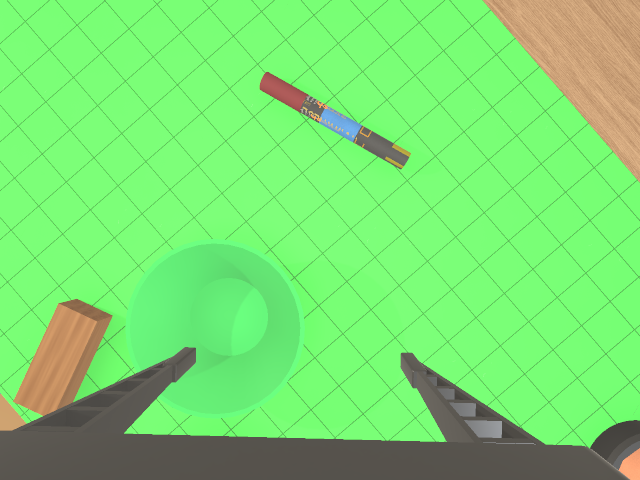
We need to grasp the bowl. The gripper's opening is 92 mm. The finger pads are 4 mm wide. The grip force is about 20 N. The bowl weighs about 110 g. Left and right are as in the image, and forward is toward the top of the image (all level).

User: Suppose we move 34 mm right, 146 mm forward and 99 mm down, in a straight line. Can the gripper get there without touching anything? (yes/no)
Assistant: yes
